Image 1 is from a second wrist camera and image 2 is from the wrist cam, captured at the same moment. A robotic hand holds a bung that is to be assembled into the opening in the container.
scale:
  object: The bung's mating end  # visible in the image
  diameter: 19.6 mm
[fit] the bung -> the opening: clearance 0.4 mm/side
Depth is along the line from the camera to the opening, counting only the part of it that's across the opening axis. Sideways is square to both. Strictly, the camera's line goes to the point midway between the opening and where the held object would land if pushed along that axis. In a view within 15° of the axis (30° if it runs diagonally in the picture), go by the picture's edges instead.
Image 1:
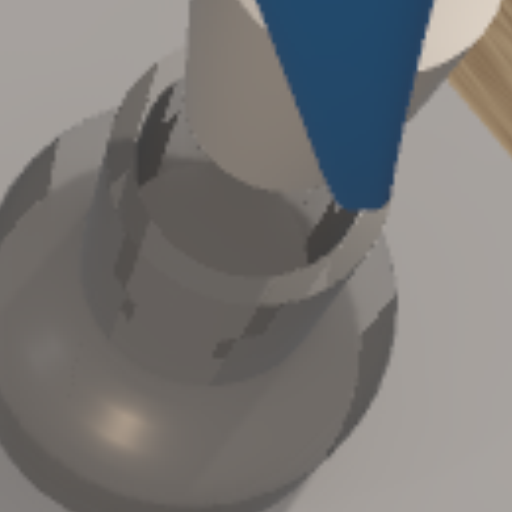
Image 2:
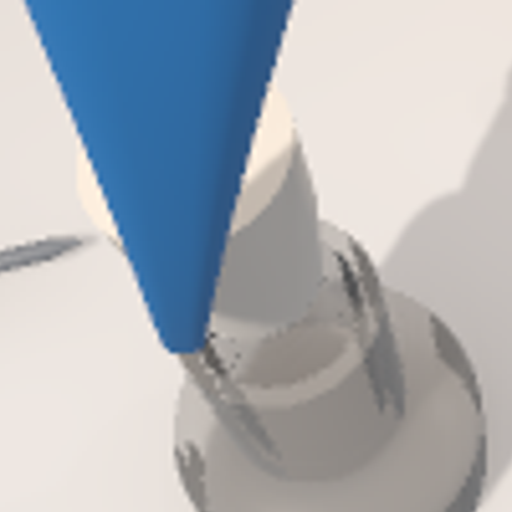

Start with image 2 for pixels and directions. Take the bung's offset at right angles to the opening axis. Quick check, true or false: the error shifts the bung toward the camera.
True
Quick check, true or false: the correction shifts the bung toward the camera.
False
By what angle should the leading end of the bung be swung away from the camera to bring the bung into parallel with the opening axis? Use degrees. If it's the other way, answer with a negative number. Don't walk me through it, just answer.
-1
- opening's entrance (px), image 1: (252, 164)
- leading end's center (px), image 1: (280, 101)
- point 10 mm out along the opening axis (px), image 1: (274, 120)
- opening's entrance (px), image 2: (274, 307)
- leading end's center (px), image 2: (252, 272)
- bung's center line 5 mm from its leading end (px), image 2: (240, 252)
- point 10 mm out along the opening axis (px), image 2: (256, 267)
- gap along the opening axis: 11 mm
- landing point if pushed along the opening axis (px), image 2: (272, 316)
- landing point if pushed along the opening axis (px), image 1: (256, 152)
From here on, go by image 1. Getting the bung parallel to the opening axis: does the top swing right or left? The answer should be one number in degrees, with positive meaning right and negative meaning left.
-1
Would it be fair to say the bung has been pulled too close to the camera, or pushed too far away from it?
pushed
